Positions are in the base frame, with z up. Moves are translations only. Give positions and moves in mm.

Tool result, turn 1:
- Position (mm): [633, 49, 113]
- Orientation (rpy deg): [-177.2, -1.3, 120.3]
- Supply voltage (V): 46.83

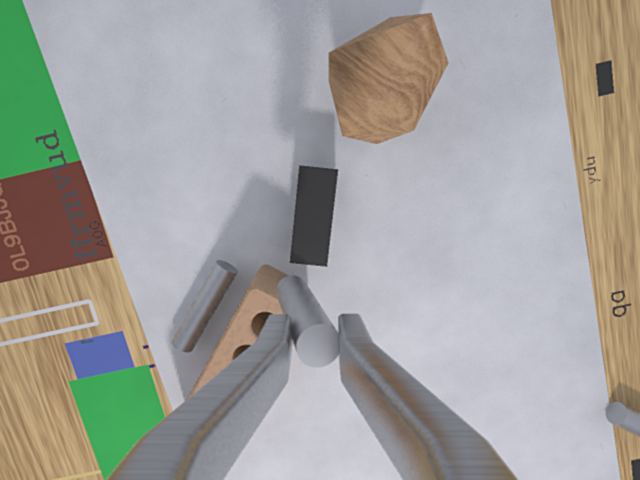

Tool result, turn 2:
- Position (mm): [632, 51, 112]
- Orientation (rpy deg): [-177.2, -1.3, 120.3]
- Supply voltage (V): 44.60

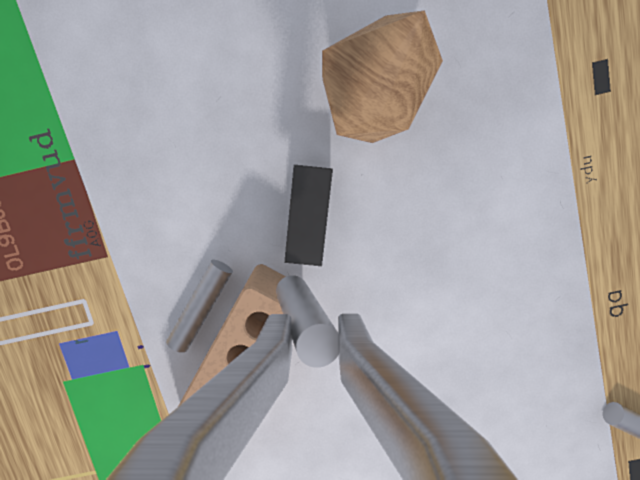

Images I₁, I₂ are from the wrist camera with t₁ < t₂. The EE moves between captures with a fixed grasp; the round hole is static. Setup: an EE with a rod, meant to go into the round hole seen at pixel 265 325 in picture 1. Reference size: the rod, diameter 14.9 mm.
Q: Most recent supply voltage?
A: 44.60 V

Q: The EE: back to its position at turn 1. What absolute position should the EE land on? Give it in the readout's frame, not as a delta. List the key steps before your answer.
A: Now at [632, 51, 112]
Move by [1, -2, 1]
x: 632 + 1 = 633
y: 51 - 2 = 49
z: 112 + 1 = 113
Answer: [633, 49, 113]

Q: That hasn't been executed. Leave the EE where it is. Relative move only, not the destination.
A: [0, 0, 0]
